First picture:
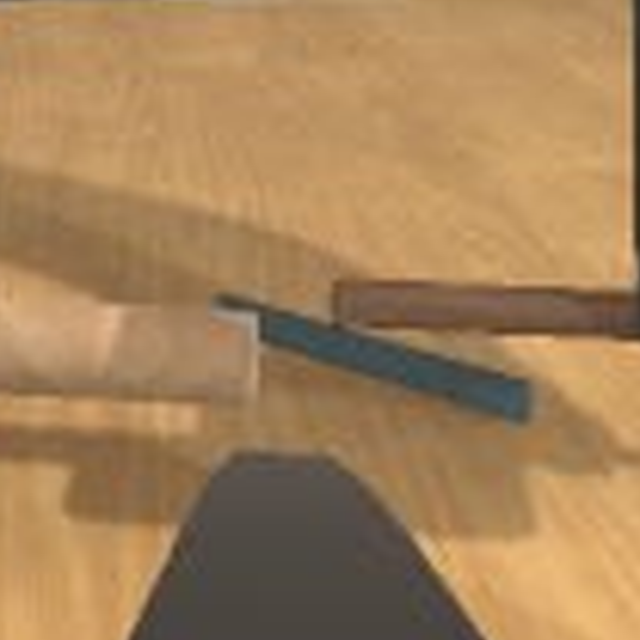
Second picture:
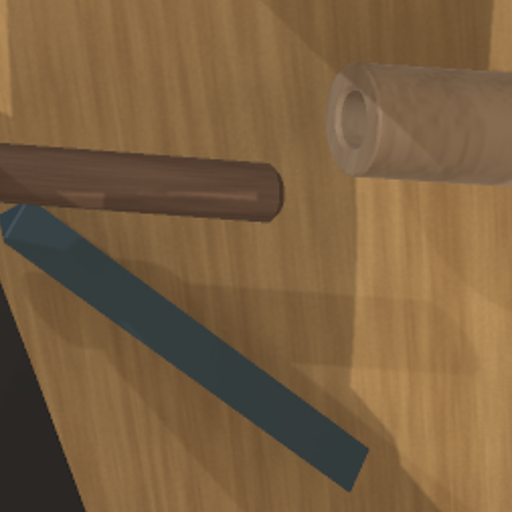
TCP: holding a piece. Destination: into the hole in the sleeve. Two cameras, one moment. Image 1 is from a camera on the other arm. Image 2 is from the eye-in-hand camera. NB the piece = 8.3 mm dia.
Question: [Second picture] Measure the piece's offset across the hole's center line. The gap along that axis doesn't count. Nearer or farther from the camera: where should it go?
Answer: farther
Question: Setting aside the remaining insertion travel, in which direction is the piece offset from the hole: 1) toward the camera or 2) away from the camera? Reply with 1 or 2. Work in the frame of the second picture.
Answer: 1
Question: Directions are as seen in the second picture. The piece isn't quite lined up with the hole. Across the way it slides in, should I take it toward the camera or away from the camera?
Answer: away
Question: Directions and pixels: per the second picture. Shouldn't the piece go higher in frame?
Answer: Yes
